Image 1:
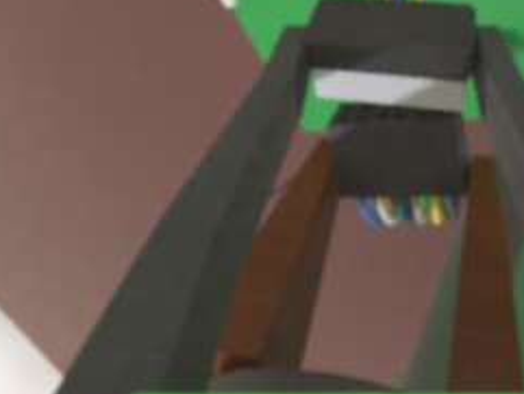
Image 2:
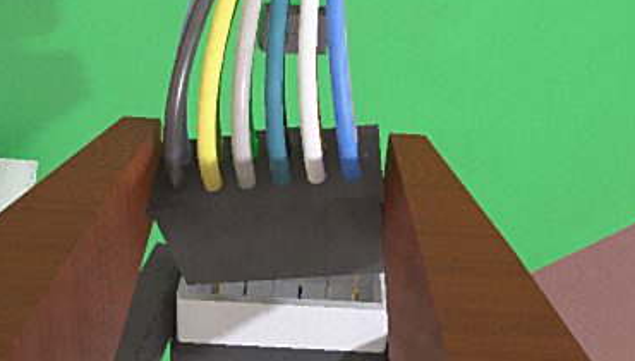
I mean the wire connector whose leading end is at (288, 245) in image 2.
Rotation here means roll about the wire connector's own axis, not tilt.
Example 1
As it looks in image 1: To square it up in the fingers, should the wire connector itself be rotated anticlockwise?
Yes

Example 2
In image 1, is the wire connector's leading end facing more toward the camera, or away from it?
Toward

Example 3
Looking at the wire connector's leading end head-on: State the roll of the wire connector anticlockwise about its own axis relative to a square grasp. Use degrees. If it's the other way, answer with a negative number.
-2
